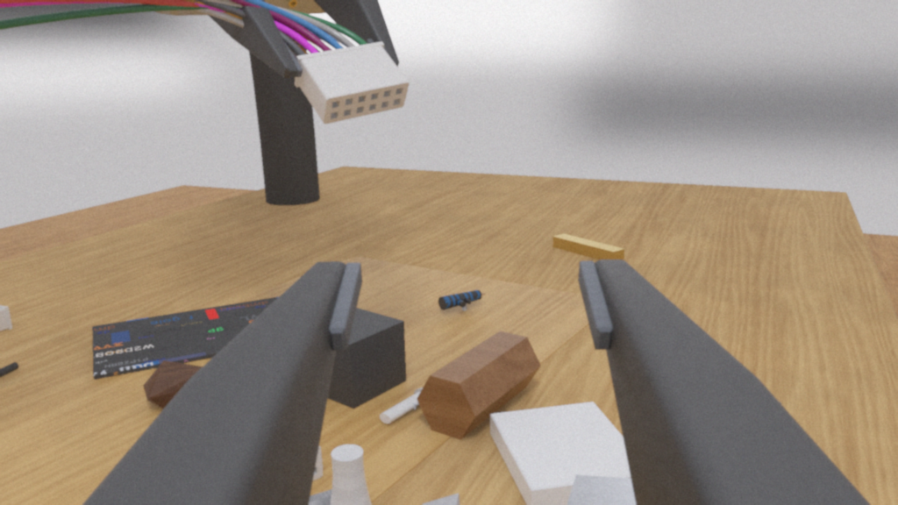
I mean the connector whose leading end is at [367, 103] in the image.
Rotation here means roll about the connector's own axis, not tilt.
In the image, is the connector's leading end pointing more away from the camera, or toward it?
toward
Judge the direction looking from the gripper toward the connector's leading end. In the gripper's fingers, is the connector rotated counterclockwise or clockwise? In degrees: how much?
clockwise, 8.0°
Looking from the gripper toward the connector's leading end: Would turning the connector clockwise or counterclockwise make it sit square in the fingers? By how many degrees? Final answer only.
counterclockwise, 8.0°
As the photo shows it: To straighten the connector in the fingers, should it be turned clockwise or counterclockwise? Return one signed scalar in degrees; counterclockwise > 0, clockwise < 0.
-8.0
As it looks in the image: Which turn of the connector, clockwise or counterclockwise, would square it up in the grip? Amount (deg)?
clockwise, 8.0°
